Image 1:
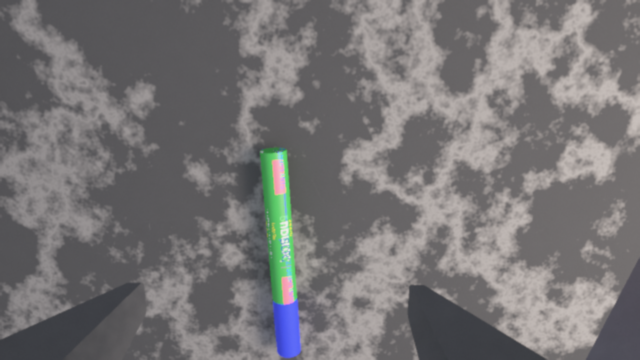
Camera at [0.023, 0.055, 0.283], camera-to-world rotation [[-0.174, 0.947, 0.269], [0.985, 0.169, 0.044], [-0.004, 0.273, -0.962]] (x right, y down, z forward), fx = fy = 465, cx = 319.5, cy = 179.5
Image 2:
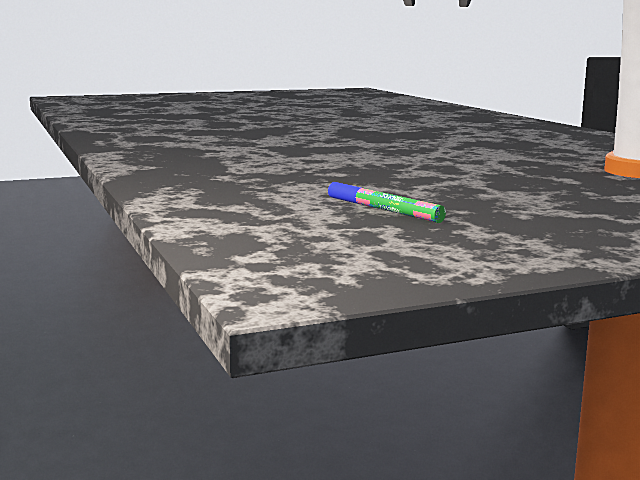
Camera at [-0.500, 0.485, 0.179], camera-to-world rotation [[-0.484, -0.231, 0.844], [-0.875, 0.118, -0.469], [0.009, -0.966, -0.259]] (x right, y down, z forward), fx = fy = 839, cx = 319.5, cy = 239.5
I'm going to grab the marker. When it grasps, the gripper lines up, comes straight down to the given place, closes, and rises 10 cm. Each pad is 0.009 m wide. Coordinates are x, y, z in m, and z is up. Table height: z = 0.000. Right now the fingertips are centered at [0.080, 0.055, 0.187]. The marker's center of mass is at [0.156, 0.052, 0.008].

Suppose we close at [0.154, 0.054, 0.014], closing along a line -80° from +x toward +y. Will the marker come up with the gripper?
No
